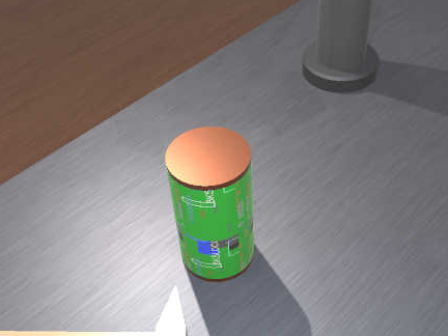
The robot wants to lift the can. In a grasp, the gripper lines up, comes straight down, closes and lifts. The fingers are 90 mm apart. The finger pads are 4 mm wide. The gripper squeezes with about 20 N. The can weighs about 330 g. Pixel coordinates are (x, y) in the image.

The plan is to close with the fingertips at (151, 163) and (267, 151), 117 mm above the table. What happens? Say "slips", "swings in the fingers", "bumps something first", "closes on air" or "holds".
holds
